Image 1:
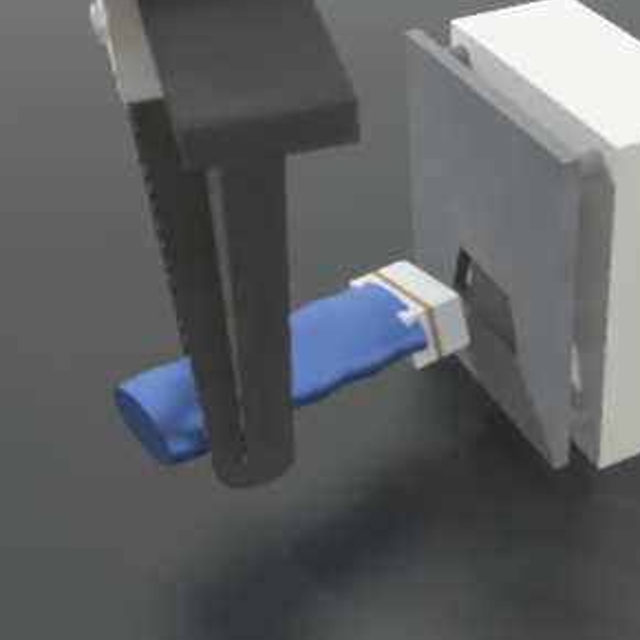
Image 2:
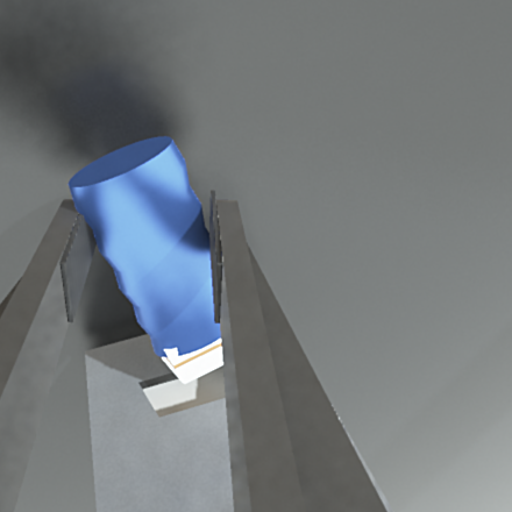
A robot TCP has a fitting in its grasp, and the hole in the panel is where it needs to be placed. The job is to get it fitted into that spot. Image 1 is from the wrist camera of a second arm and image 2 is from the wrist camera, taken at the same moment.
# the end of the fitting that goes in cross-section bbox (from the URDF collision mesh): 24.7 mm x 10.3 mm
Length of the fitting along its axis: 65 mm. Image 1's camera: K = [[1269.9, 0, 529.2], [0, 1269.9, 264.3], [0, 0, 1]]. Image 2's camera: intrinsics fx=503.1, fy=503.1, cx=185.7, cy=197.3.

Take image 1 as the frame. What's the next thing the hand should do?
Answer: Tilt the fitting's rear end 6 deg toward the top of the picture and 9 deg to the far side, pivoting on its leading end. Turn it 4 deg clockwise, as seen from its rear end. Shift the fitting 3 mm toward the bottom of the picture and 6 mm to the near side. Then guide it straight in.
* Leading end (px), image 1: [433, 297]
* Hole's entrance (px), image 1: [484, 296]
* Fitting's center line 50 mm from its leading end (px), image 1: [217, 393]
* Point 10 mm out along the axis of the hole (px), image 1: [440, 310]
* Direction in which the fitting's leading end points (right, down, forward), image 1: [0.76, -0.34, 0.56]
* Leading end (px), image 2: [209, 355]
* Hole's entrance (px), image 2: [191, 386]
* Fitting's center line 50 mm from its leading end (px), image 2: [145, 217]
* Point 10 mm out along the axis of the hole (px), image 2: [186, 362]
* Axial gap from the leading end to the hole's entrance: 8 mm
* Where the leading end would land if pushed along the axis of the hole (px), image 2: [212, 376]
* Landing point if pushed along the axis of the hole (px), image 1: [469, 286]
